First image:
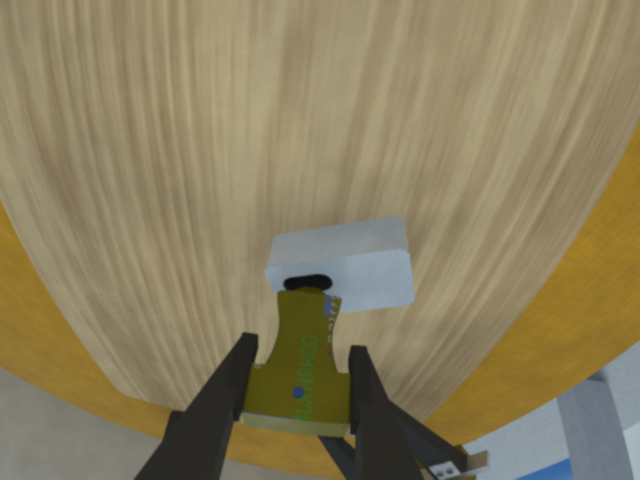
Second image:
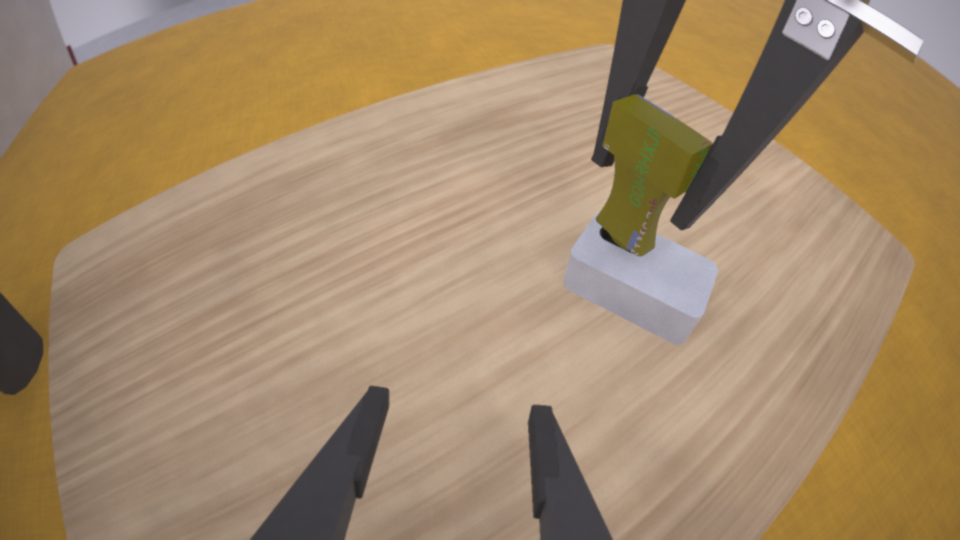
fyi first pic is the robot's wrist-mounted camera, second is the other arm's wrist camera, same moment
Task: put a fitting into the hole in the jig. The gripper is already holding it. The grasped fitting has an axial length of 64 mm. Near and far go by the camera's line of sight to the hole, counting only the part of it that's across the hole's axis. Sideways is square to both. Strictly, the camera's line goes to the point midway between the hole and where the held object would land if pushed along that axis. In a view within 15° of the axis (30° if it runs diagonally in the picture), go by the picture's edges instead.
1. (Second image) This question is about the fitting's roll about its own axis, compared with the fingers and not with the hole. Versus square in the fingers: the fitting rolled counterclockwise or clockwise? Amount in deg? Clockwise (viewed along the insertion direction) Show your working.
Across its tip, its midline runs from (614, 238) to (627, 249)
Square in the fingers, that would run from (614, 238) to (627, 249)
So it's rolled about 0°
Final answer: 0 degrees

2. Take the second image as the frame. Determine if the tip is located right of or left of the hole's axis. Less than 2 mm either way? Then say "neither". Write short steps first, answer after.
Tip at (620, 243), hole at (622, 239)
Gap along the axis ≈ 0.2 mm
Pushed straight in, it lands at (620, 244)
Its miss has a component of 0.3 px left
Scale that way ≈ 2.21 px/mm
Offset = 0.3 / 2.21 = 0.1 mm
Final answer: neither

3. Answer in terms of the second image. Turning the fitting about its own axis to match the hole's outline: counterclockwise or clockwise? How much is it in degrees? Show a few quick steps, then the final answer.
Across its tip, its midline runs from (614, 238) to (627, 249)
Matched to the hole, that would run from (612, 240) to (628, 247)
So it's rolled about 21° clockwise
Final answer: 21 degrees counterclockwise

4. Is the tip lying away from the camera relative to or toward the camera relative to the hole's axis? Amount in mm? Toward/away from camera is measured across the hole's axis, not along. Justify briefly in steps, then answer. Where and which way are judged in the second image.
The second image: tip at (620, 243), hole at (622, 239)
The first image: tip at (310, 289), hole at (307, 284)
Let g be the gap along the axis, d the offset away from the second image's camera, and s the offset to the right in the second image
s ≈ -0.2 mm
In the second image it looks -2.2 mm out along the axis: 0.73 g + 0.68 d = -2.2
In the first image it looks 2.2 mm out along the axis: 0.76 g - 0.57 d - 0.33 s = 2.2
Solving: g = 0.2 mm, d = -3.5 mm
Final answer: 3.5 mm toward

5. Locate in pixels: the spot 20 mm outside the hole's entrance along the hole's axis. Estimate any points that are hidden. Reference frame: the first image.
(302, 320)

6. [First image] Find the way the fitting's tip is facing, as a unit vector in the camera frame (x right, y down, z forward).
[0.07, -0.66, 0.75]

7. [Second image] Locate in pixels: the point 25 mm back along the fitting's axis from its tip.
(635, 202)

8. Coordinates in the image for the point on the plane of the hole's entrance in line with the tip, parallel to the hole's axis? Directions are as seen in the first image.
(310, 289)

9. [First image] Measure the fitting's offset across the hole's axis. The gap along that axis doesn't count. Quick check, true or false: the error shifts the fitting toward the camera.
False

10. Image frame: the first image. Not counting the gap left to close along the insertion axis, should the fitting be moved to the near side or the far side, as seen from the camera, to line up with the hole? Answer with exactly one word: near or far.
near

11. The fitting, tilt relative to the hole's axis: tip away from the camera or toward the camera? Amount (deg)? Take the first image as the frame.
0 degrees
